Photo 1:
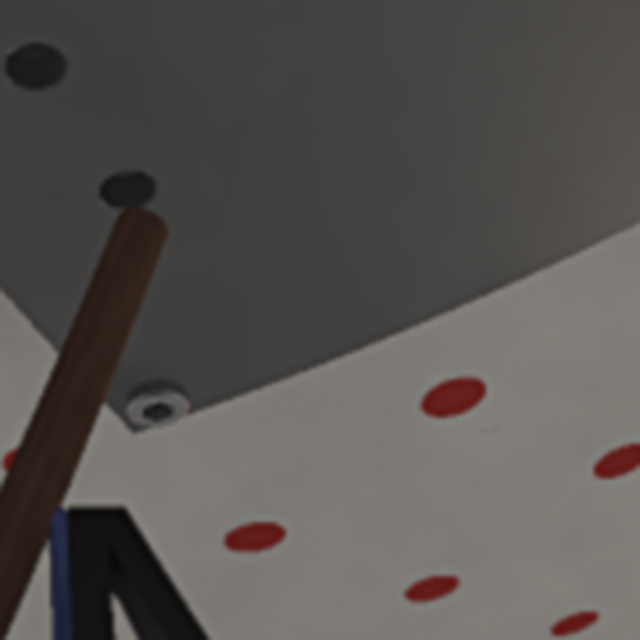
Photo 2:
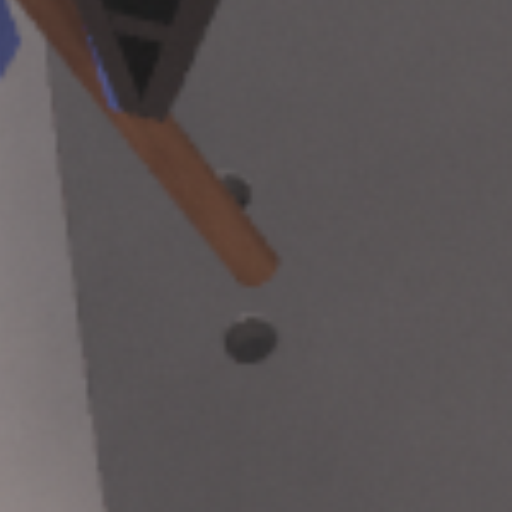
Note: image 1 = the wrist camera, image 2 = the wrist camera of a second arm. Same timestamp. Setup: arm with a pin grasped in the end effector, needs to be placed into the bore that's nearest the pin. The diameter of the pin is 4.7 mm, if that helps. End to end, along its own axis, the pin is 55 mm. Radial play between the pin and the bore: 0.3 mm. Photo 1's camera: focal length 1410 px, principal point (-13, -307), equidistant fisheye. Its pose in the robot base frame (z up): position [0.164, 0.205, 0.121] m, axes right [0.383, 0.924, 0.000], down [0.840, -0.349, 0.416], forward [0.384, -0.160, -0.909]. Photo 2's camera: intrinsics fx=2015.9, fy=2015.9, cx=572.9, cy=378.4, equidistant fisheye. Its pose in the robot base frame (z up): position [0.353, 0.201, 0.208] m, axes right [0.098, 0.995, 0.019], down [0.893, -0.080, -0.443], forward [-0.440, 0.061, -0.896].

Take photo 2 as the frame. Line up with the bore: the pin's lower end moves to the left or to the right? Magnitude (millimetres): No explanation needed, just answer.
left, 2.4 mm

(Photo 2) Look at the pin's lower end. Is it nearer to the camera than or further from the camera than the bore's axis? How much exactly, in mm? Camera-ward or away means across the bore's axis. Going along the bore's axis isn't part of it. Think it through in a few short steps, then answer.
Photo 2: tip at (256, 267), bore at (250, 339)
Photo 1: tip at (141, 227), bore at (127, 191)
Let g be the gap along the axis, d the offset away from photo 2's camera, and s the offset to the right in photo 2
s ≈ 2.4 mm
In photo 2 it looks 6.7 mm out along the axis: 0.48 g + 0.88 d - 0.01 s = 6.7
In photo 1 it looks 3.3 mm out along the axis: 0.71 g - 0.63 d - 0.31 s = 3.3
Solving: g = 8.4 mm, d = 3.1 mm
Final answer: further, 3.1 mm

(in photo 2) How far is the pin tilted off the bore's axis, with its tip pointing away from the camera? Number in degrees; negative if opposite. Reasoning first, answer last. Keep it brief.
Tip at (256, 267)
30 mm back along its center line: (112, 80)
If it were straight, that would be at (216, 96)
The difference has a component of 52.9 px further from the camera
At about 9.23 px/mm, that's 52.9 / 9.23 = 5.7 mm
Its back end leans asin(5.7 / 30) = 11° that way, so its tip points nearer to the camera
Final answer: -11

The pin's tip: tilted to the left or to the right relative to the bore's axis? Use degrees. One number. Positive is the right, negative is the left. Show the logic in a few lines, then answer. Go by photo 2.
Tip at (256, 267)
30 mm back along its center line: (112, 80)
If it were straight, that would be at (216, 96)
The difference has a component of 98.1 px to the left
At about 11.42 px/mm, that's 98.1 / 11.42 = 8.6 mm
Its back end leans asin(8.6 / 30) = 17° that way, so its tip points to the right
Final answer: 17
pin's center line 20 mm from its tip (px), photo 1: (72, 399)
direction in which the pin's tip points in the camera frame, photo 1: [0.34, -0.39, 0.85]
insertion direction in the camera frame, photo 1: [0.00, -0.42, 0.91]
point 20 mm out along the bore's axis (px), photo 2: (224, 240)
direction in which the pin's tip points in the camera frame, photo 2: [0.31, 0.51, 0.80]
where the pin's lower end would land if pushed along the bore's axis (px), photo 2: (266, 307)
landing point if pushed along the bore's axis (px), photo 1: (134, 162)
